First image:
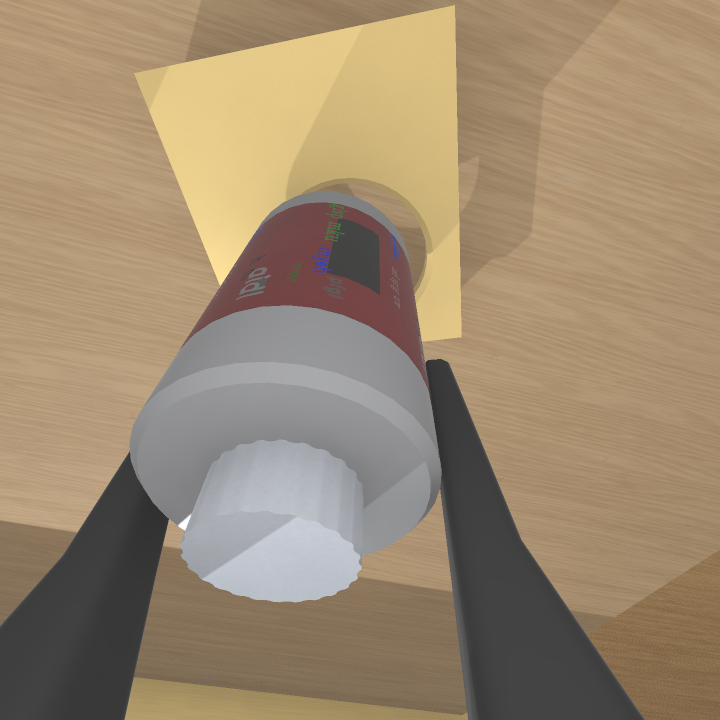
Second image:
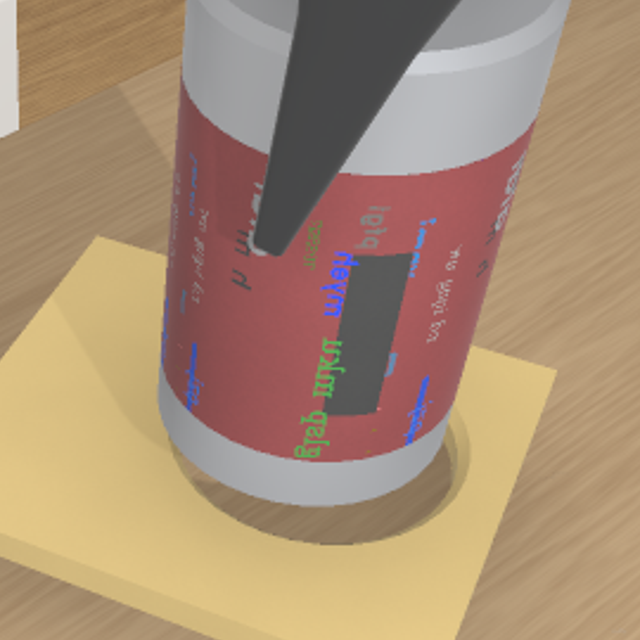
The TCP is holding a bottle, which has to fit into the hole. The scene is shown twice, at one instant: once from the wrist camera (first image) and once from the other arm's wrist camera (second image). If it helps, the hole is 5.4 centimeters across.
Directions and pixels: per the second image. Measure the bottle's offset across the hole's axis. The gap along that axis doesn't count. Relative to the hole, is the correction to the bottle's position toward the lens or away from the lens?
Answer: Away from the lens

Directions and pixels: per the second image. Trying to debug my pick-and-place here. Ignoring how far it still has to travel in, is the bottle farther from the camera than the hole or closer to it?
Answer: Closer

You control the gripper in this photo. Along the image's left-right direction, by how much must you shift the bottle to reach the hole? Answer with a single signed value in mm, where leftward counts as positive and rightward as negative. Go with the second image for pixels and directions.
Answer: -4 mm

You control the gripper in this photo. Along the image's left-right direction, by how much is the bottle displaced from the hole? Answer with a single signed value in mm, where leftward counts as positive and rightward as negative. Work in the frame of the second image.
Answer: +4 mm

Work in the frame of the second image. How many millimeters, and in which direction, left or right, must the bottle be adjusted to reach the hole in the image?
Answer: 4 mm, right
